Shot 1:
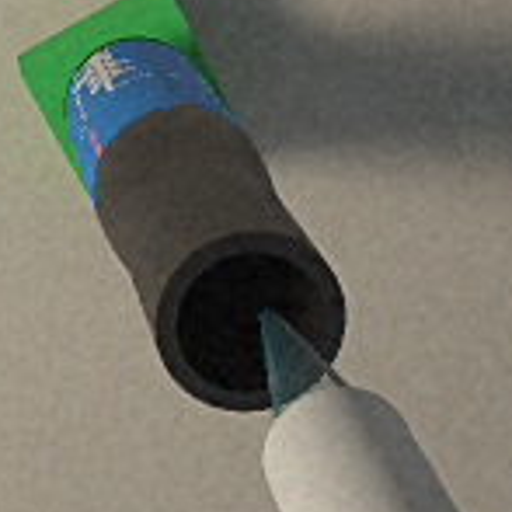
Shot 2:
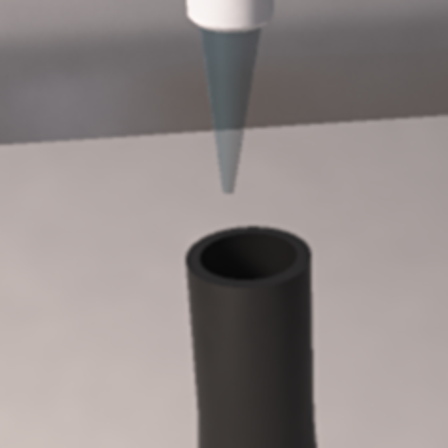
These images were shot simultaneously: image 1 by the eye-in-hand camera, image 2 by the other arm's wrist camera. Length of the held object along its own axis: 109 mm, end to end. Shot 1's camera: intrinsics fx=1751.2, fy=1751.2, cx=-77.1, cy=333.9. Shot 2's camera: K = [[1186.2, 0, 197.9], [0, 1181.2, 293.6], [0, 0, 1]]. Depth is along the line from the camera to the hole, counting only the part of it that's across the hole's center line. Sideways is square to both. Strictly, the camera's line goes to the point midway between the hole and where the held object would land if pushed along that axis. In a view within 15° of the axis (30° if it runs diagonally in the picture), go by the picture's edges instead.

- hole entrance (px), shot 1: [250, 323]
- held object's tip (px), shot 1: [269, 317]
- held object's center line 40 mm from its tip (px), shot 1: [350, 481]
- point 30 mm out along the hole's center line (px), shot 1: [298, 413]
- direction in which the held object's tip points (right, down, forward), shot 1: [-0.01, -0.40, 0.92]
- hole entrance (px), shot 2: [248, 255]
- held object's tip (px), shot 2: [228, 191]
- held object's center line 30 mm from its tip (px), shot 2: [230, 36]
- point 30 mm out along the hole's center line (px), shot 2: [240, 105]
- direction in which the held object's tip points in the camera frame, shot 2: [0.00, 0.83, 0.56]
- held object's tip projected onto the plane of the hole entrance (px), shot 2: [231, 247]
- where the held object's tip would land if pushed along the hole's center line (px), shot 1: [251, 286]
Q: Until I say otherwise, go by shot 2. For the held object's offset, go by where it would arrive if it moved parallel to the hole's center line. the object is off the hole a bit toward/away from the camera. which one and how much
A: away, 3.6 mm
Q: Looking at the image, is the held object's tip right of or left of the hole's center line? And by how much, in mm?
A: left, 3.1 mm
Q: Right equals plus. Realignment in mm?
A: 3.1 mm
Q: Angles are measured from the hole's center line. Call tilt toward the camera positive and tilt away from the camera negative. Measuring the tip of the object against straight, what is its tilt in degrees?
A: -3°
